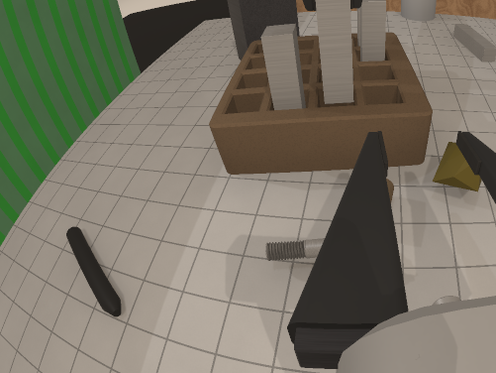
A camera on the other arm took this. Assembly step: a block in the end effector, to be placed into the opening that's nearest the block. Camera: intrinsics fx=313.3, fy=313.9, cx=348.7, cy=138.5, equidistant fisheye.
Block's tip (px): (338, 95)
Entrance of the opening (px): (335, 95)
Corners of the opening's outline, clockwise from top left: (318, 87), (352, 85), (355, 104), (317, 106)
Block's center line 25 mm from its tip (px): (336, 61)
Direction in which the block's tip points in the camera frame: [0.03, 0.76, 0.65]
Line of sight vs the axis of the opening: 58°
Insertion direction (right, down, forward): [0.03, 0.77, 0.64]
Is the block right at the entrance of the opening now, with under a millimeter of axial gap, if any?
Yes
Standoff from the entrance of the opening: 0 mm
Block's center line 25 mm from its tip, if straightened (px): (336, 61)
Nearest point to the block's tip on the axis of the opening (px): (335, 94)
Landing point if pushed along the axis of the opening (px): (338, 95)
